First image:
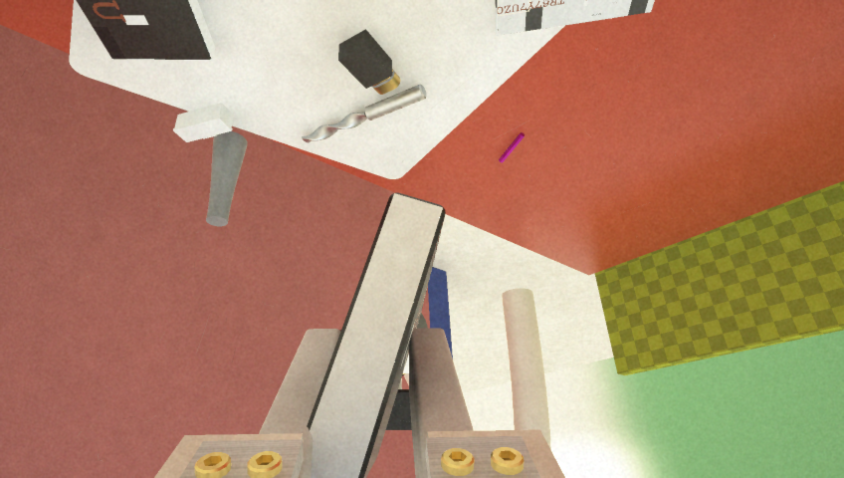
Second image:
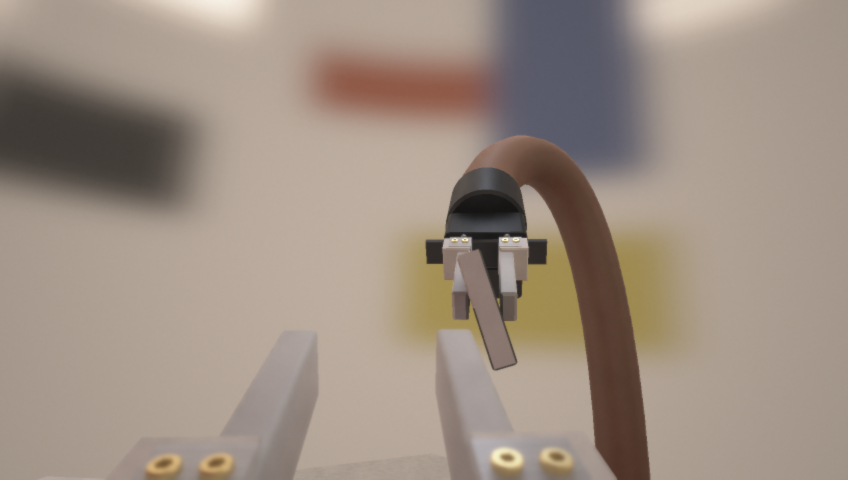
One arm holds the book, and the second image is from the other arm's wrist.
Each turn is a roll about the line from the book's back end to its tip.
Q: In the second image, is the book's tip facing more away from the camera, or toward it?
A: toward
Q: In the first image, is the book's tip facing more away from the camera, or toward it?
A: away
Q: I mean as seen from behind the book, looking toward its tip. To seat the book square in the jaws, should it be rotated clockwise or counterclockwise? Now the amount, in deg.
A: counterclockwise, 18 deg
